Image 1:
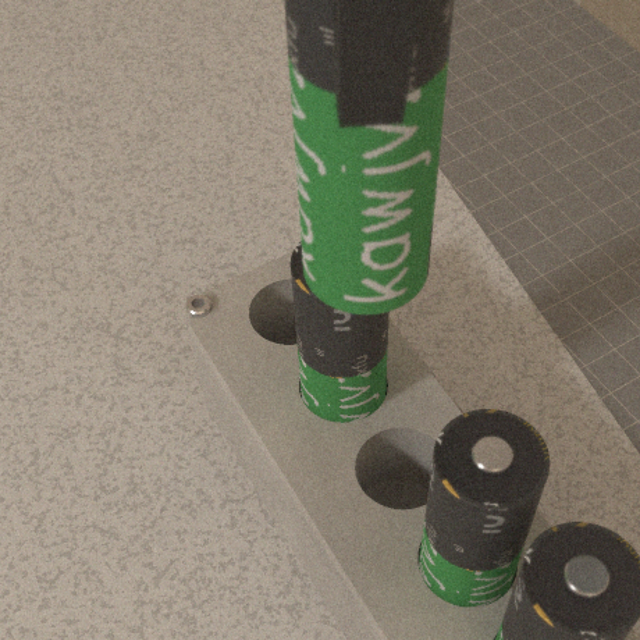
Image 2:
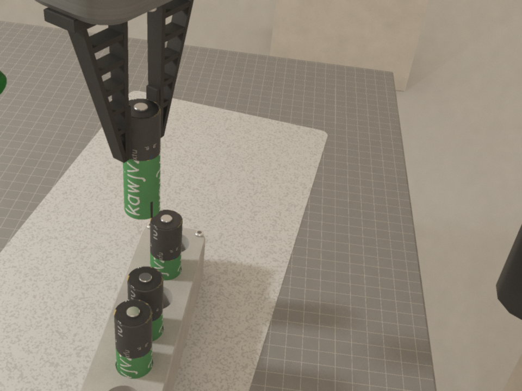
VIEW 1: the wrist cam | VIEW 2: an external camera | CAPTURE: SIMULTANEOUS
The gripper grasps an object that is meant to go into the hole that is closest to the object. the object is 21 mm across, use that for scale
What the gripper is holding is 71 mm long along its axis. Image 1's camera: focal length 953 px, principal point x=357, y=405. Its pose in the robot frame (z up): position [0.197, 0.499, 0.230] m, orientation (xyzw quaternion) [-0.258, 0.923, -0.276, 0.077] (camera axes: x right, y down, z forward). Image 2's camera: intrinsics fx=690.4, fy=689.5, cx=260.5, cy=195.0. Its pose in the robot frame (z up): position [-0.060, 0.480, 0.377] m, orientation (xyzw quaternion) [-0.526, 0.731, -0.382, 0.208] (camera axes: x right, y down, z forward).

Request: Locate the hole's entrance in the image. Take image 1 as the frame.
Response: x=402, y=467
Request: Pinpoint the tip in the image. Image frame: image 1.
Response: x=365, y=267
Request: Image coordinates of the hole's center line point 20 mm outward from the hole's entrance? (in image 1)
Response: x=405, y=421
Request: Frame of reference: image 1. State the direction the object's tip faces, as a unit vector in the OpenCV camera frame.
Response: [0.00, 0.55, 0.84]
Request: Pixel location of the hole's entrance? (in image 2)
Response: x=156, y=297
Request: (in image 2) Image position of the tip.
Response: x=142, y=208
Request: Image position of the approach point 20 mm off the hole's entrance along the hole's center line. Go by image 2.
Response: x=156, y=276
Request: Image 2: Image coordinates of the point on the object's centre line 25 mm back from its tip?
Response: x=141, y=175
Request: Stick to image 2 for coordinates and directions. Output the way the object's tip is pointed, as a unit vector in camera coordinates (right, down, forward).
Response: [-0.10, 0.78, 0.62]
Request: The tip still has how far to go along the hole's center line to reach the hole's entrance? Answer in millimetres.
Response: 73.0 mm
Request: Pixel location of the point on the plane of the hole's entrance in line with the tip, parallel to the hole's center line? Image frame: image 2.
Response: x=143, y=293
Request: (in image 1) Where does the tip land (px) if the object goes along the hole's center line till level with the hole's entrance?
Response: x=363, y=478
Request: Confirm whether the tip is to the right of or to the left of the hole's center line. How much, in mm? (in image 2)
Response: 8.4 mm left
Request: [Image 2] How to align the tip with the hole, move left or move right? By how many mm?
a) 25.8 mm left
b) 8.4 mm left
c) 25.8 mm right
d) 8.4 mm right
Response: d
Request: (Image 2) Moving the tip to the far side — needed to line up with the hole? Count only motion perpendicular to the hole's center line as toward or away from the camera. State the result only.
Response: No
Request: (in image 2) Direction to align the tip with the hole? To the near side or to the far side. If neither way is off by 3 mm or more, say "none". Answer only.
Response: Near side
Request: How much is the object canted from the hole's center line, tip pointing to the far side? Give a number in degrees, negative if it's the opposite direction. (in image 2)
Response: 0
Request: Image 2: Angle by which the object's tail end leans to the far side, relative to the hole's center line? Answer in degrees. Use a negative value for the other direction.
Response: 0
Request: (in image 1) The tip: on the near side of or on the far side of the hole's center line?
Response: Near side
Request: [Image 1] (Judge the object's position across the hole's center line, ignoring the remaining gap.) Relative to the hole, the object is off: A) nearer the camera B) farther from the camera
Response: A
